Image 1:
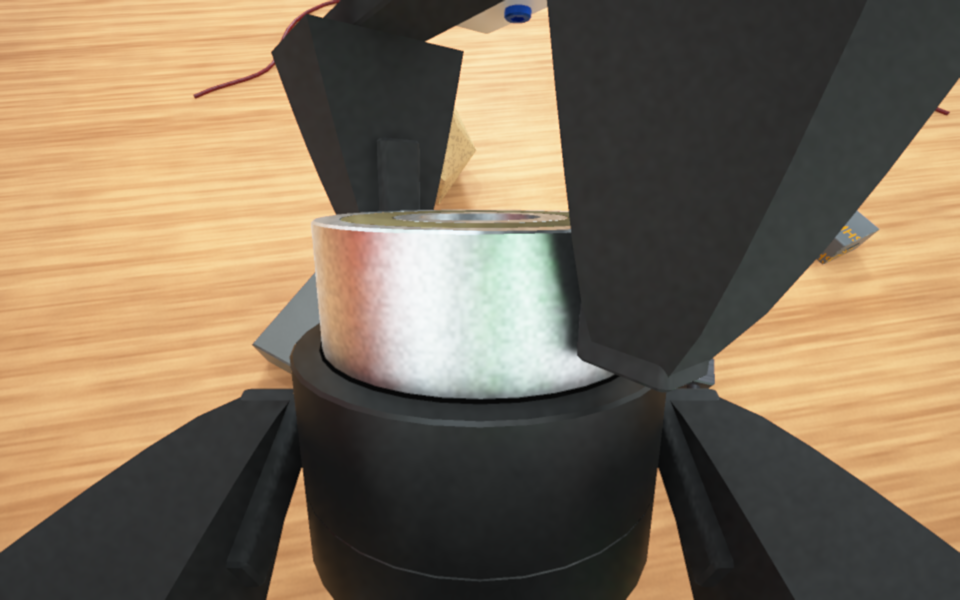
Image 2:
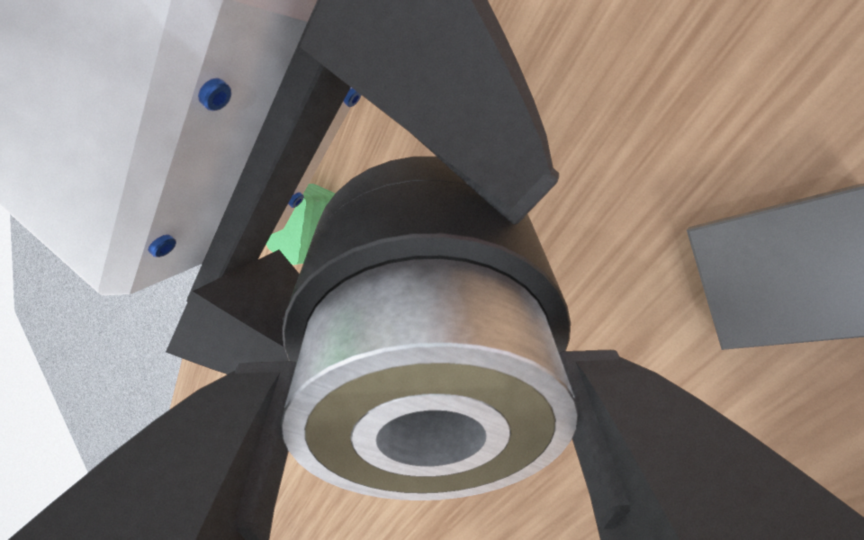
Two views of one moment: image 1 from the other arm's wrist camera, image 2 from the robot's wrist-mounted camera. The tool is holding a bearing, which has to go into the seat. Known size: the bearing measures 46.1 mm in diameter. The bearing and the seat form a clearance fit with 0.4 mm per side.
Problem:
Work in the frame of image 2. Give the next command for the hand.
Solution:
It's lined up and straight, so slide it straight in.
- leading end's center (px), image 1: (480, 330)
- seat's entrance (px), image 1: (480, 331)
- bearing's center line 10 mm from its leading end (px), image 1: (480, 265)
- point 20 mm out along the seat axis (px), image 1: (480, 199)
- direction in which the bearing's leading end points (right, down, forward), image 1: [0.00, 0.97, 0.24]
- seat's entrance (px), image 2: (428, 353)
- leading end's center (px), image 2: (428, 354)
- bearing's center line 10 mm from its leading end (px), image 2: (429, 400)
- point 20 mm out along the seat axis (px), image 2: (431, 455)
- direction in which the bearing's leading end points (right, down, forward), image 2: [-0.04, -0.63, 0.78]
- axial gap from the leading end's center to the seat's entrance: 0.3 mm
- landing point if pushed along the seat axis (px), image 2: (428, 353)
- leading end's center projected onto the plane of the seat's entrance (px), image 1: (480, 331)
